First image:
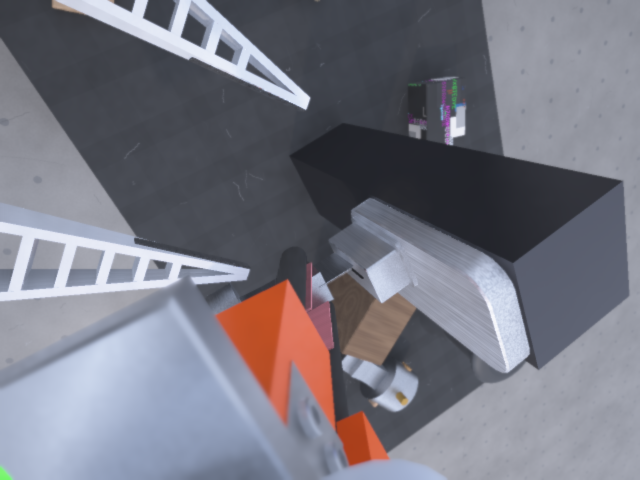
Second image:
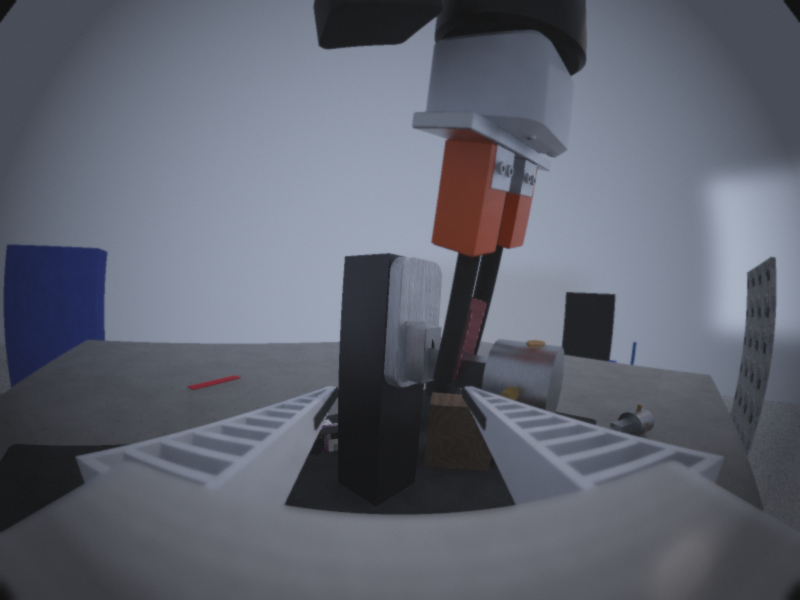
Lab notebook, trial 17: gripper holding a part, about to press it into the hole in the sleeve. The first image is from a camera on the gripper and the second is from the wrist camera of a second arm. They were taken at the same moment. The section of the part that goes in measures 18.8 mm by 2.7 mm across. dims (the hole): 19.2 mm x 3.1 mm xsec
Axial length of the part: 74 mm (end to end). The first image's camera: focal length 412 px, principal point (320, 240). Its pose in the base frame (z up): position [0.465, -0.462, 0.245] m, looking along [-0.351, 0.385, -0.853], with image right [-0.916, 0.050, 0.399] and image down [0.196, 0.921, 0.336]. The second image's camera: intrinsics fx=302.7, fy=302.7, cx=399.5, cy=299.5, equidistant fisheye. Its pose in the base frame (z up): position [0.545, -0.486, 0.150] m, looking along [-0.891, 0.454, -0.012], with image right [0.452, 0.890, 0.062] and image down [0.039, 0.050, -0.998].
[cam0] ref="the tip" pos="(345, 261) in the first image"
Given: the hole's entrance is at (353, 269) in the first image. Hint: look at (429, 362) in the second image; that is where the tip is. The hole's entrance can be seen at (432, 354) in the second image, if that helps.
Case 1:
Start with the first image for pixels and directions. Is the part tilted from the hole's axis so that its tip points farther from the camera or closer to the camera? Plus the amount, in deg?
2° farther
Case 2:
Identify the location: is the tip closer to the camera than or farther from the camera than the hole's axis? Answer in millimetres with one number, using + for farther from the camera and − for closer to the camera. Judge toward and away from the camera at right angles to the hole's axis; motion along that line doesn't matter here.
+2.2
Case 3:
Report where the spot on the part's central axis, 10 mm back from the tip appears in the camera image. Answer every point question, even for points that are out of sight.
(323, 274)
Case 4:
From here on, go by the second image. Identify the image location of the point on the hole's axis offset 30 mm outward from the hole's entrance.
(478, 363)
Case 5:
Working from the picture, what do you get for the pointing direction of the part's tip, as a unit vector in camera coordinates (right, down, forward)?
[-0.73, -0.06, 0.68]
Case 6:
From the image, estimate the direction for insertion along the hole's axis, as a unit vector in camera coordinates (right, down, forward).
[-0.77, -0.06, 0.64]
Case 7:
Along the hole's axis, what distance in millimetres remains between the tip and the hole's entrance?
0.3 mm
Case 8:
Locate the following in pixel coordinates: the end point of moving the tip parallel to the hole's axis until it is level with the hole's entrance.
(429, 362)
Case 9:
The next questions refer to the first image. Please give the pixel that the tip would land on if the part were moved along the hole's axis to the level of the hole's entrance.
(345, 261)
